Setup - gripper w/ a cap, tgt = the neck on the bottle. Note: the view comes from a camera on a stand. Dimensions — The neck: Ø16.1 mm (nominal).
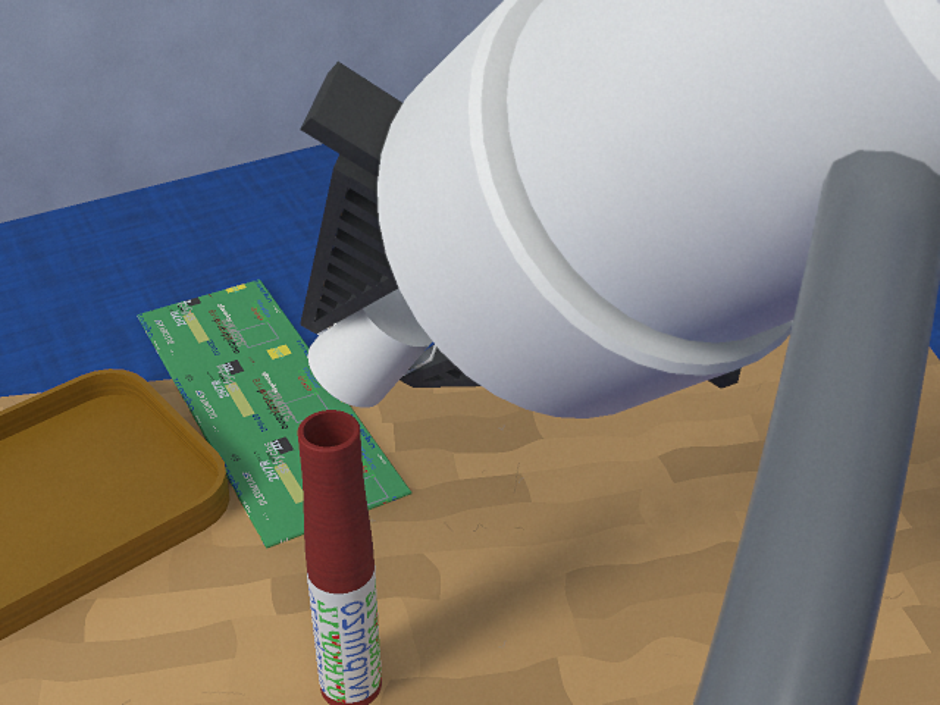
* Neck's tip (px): (328, 429)
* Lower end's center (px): (346, 373)
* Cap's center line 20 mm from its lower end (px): (390, 320)
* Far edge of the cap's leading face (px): (345, 343)
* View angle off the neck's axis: 48°
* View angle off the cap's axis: 54°
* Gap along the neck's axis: 21.6 mm
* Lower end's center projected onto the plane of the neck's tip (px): (350, 438)
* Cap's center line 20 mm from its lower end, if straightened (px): (341, 307)
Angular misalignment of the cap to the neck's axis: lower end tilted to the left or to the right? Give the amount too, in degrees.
Left, 34°
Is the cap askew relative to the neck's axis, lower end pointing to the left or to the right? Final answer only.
Left
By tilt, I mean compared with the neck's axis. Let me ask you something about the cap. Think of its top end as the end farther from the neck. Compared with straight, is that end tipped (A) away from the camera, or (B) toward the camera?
B
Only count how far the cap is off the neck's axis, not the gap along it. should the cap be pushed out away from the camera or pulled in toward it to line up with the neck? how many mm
pushed out away from the camera, 4.1 mm
